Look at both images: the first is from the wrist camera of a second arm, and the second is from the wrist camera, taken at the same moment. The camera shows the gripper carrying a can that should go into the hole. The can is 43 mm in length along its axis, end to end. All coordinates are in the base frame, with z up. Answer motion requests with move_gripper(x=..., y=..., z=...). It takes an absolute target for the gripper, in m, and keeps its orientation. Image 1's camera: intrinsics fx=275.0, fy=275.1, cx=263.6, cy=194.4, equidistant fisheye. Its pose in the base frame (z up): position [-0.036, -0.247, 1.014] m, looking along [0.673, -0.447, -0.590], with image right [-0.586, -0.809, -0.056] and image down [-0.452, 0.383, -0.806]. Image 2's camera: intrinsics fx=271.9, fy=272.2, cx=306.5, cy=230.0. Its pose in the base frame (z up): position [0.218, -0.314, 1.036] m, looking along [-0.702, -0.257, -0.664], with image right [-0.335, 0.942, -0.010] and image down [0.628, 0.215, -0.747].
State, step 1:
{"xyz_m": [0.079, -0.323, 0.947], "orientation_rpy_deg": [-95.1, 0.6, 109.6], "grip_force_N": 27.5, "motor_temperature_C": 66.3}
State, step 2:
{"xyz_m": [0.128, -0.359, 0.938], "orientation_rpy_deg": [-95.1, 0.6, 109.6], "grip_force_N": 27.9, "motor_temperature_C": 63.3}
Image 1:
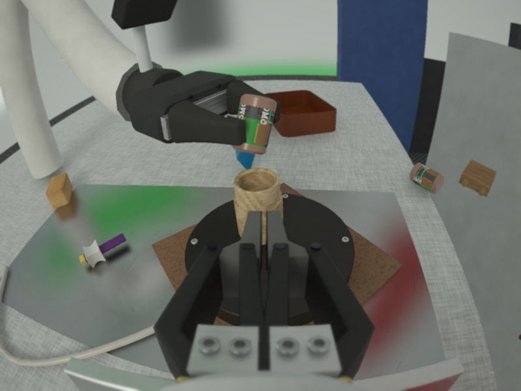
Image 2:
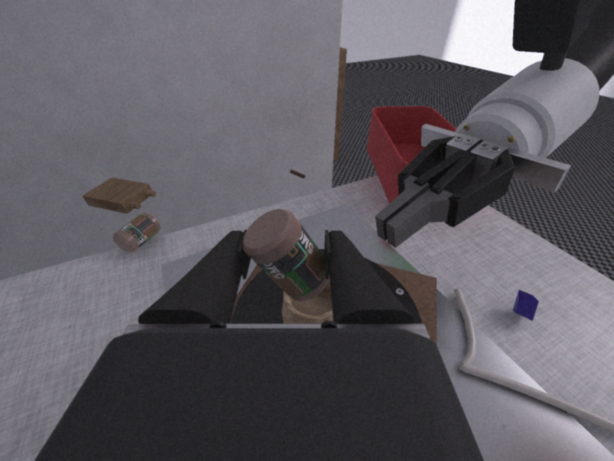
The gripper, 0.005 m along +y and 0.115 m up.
move_gripper(x=0.128, y=-0.354, z=1.053)
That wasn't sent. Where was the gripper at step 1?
[0.079, -0.323, 0.947]
